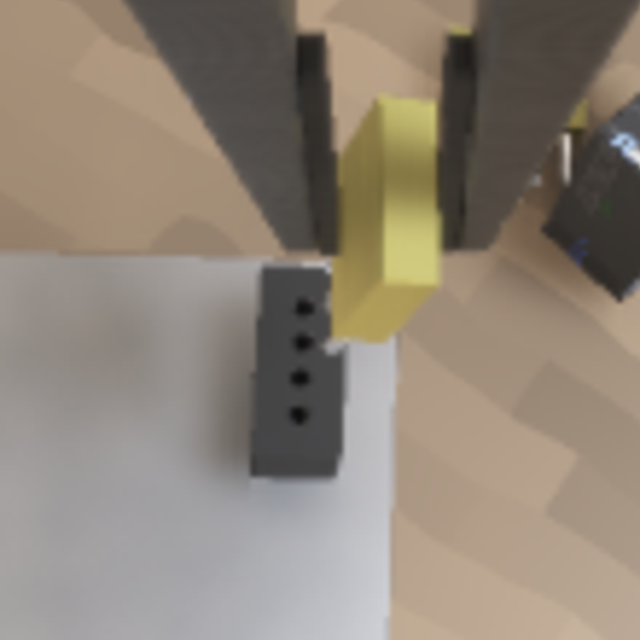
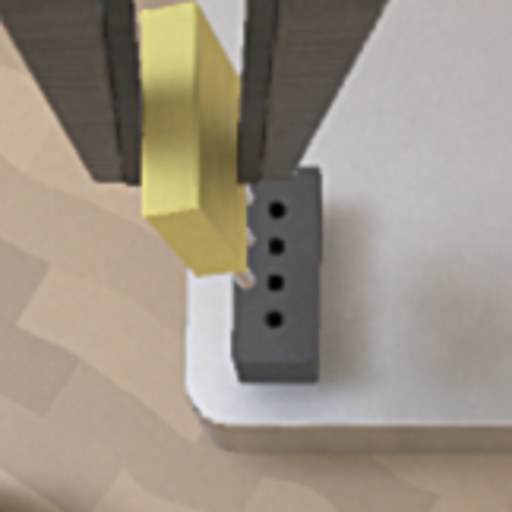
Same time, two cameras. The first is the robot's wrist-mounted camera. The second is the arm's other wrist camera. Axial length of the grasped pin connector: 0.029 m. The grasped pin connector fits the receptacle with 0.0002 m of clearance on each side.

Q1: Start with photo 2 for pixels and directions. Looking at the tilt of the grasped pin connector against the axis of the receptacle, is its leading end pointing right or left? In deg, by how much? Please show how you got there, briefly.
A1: Leading end at (246, 219)
20 mm back along its center line: (195, 145)
If it were straight, that would be at (231, 142)
The difference has a component of 36.7 px left
At about 9.29 px/mm, that's 36.7 / 9.29 = 4.0 mm
Its upper end leans asin(4.0 / 20) = 12° that way, so its leading end points right
So: Right, 12°
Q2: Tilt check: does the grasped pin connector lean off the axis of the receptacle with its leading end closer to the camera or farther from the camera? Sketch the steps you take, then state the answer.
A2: Leading end at (246, 219)
20 mm back along its center line: (195, 145)
If it were straight, that would be at (231, 142)
The difference has a component of 6.5 px farther from the camera
At about 9.09 px/mm, that's 6.5 / 9.09 = 0.7 mm
Its upper end leans asin(0.7 / 20) = 2° that way, so its leading end points closer to the camera
So: Closer
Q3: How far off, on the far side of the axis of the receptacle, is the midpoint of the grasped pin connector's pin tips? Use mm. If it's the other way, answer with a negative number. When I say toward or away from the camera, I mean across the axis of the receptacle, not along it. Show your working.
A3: Photo 2: leading end at (246, 219), receptacle at (276, 263)
Photo 1: leading end at (332, 286), receptacle at (301, 359)
Let g be the gap along the axis, d the offset away from photo 2's camera, and s the offset to the right in photo 2
s ≈ -2.9 mm
In photo 2 it looks 5.7 mm out along the axis: 0.36 g + 0.93 d + 0.02 s = 5.7
In photo 1 it looks 9.3 mm out along the axis: 0.34 g - 0.9 d - 0.27 s = 9.3
Solving: g = 20.5 mm, d = -1.7 mm
So: -1.7
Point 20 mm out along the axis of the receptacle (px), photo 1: (309, 304)
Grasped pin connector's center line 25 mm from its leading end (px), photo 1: (398, 201)
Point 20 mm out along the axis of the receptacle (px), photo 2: (267, 202)
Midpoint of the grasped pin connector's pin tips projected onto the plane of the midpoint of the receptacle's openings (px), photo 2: (257, 280)
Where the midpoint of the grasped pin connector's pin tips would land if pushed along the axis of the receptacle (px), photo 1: (320, 344)
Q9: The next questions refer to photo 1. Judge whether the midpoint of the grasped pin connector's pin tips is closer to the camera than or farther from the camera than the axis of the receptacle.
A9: Farther
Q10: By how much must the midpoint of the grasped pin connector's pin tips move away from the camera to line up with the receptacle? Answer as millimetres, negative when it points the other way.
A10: -2.6
